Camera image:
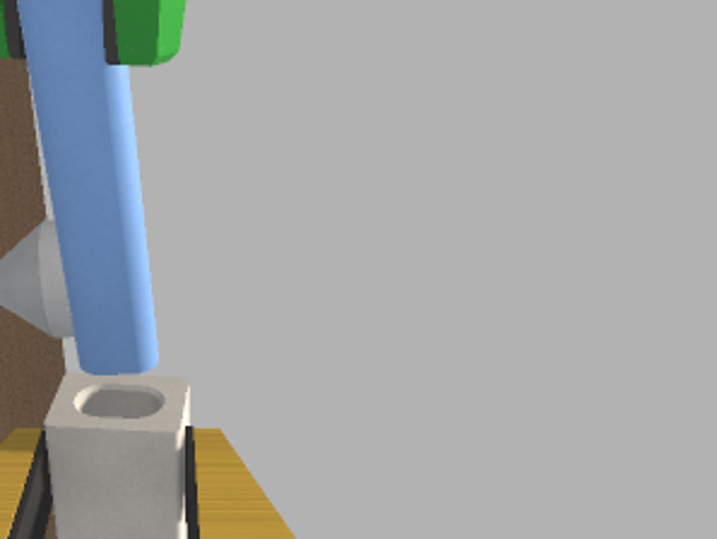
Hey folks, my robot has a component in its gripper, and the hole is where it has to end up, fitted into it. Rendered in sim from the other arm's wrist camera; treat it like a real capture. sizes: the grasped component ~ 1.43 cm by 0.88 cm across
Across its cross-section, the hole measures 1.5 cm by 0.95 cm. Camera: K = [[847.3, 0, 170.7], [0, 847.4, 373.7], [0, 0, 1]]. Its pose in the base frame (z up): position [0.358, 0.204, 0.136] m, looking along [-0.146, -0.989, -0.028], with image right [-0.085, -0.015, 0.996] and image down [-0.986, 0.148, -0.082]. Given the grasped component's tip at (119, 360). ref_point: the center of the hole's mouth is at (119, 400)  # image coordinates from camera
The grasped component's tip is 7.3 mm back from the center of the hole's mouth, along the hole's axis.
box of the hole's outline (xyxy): [78, 386, 160, 415]
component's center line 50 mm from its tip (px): (79, 73)
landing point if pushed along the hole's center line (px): (120, 395)
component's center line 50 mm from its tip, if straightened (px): (102, 67)

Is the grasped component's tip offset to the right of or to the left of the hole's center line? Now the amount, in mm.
right, 0.4 mm

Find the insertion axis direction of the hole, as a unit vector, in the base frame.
[-0.92, -0.38, -0.07]

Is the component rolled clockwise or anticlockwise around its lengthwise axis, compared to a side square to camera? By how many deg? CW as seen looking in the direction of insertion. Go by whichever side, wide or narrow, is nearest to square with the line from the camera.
clockwise, 11 degrees

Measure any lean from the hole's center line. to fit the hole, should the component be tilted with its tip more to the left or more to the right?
left

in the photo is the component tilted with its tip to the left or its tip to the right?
right

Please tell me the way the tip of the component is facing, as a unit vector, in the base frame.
[-0.90, -0.44, 0.00]

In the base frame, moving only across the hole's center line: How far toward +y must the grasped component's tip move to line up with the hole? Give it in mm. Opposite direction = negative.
1.7

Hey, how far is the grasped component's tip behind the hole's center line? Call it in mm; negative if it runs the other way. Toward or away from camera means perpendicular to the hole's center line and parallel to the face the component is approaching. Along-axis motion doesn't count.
1.8

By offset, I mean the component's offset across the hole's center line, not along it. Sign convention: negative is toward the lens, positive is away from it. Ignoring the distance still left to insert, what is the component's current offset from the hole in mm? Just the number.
1.8

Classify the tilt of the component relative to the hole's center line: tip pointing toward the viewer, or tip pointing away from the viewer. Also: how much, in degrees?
away, 4 degrees

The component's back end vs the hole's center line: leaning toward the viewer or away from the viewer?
toward
